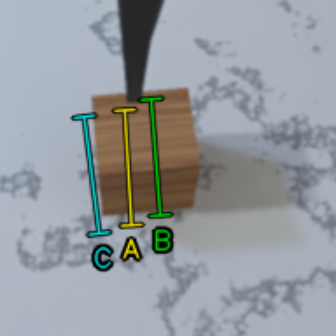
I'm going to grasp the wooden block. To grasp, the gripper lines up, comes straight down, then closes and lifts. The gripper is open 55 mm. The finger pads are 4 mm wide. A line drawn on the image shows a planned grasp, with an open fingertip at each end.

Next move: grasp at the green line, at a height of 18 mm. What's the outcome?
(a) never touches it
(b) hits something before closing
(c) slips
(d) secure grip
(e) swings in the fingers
d
